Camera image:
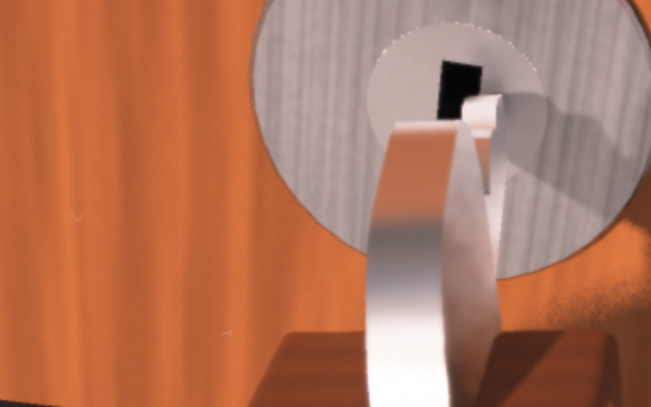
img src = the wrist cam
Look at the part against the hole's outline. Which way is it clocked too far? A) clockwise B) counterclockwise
B

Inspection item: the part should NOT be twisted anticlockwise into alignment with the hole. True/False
True

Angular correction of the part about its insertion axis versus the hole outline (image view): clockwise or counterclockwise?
clockwise

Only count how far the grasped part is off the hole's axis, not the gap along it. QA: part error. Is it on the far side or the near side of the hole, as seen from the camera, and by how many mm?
Near side, 1 mm

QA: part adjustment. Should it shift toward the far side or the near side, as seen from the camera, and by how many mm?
Far side, 1 mm

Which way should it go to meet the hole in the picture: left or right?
Left
